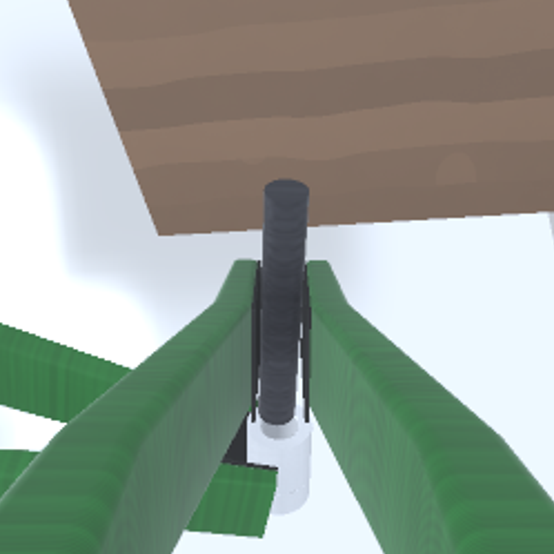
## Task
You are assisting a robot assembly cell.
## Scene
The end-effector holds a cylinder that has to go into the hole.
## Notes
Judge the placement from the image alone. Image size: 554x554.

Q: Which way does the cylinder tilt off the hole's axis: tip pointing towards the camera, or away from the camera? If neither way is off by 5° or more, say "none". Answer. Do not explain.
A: none

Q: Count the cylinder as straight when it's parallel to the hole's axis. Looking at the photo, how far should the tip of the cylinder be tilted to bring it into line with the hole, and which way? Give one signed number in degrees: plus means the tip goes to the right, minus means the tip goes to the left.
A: 2°

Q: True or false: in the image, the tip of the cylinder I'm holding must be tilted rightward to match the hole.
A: True

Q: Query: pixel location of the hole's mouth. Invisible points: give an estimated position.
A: [279, 424]

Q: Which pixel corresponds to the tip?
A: [276, 411]

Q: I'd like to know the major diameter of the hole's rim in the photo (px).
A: 37 px

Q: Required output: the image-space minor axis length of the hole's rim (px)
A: 27 px

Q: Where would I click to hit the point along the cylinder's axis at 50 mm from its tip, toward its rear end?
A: [284, 231]

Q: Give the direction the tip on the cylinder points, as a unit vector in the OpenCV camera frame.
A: [-0.04, 0.78, 0.62]

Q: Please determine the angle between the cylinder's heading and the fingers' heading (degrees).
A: 68°

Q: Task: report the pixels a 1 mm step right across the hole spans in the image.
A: 4.2

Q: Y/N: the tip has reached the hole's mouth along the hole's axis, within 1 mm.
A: No

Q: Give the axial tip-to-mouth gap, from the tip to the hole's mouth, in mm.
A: 6.4 mm

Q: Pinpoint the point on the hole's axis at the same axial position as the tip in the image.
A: [279, 405]

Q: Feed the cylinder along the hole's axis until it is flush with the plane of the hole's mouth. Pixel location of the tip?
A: [276, 430]
